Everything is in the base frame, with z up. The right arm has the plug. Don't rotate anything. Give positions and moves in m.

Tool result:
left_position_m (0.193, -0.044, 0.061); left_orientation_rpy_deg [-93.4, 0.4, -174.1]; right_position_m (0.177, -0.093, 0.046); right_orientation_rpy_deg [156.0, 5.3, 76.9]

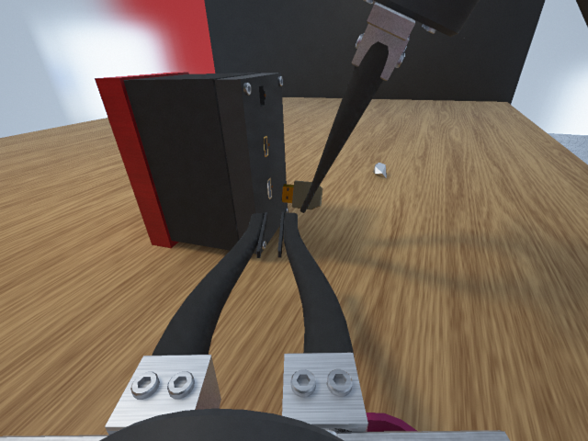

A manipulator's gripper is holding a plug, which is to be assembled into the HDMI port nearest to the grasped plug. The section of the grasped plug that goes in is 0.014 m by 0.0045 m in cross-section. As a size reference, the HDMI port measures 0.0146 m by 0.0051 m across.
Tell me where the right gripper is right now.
(0.177, -0.093, 0.046)

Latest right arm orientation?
[156.0, 5.3, 76.9]

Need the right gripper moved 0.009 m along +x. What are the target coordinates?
(0.186, -0.093, 0.046)
